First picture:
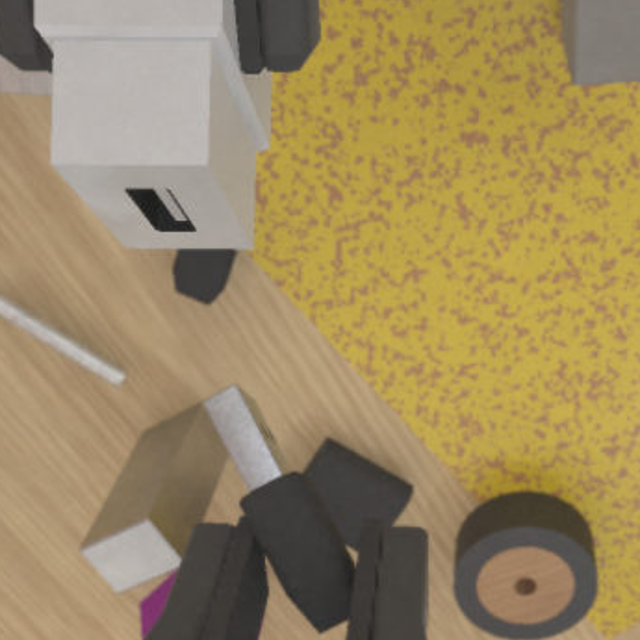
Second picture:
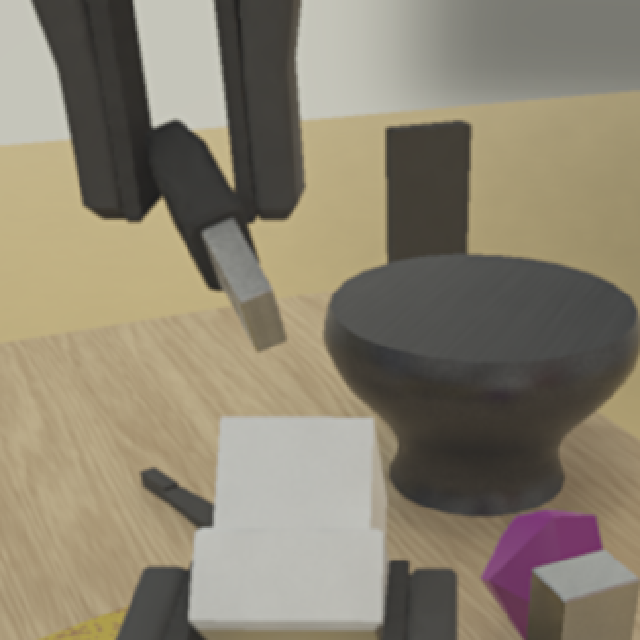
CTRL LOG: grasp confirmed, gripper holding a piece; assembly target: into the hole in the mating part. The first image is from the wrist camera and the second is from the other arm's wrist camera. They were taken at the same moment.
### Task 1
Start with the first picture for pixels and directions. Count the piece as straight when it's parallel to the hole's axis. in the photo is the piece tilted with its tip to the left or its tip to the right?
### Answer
left
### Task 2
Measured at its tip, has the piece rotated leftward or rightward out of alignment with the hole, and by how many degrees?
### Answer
Leftward, 28°
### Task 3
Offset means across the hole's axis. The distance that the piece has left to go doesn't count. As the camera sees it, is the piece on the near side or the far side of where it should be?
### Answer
the far side
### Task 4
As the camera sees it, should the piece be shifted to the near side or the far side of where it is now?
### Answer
the near side
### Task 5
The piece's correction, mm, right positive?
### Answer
-8.3 mm
